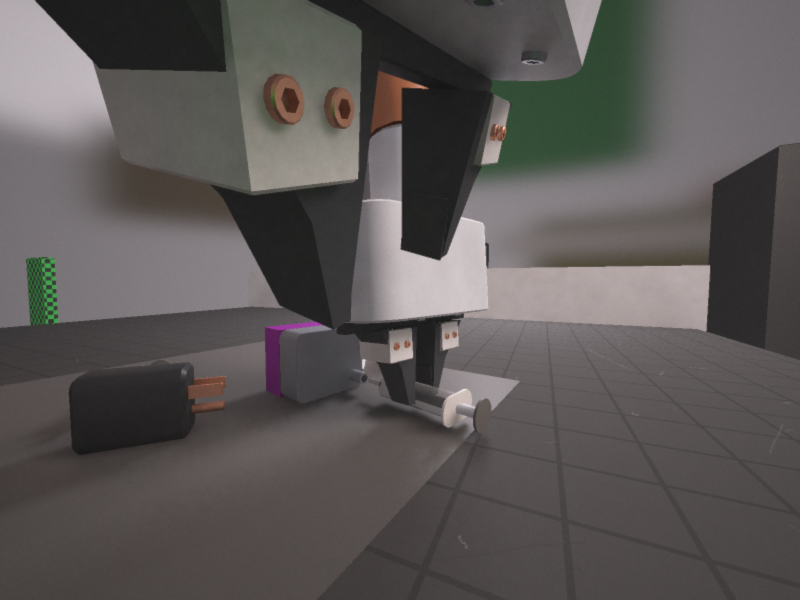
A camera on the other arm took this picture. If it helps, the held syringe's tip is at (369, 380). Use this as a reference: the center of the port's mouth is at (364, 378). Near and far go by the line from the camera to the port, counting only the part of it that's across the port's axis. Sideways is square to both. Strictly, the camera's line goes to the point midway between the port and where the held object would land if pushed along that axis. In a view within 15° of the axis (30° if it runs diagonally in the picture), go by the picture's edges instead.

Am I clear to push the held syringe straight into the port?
Yes. It's lined up and straight, so push it straight in.
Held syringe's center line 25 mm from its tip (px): (396, 388)
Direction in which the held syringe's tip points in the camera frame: [-0.75, -0.04, 0.66]
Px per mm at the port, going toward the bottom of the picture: 1.5
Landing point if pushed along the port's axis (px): (364, 378)
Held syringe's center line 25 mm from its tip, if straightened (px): (396, 388)
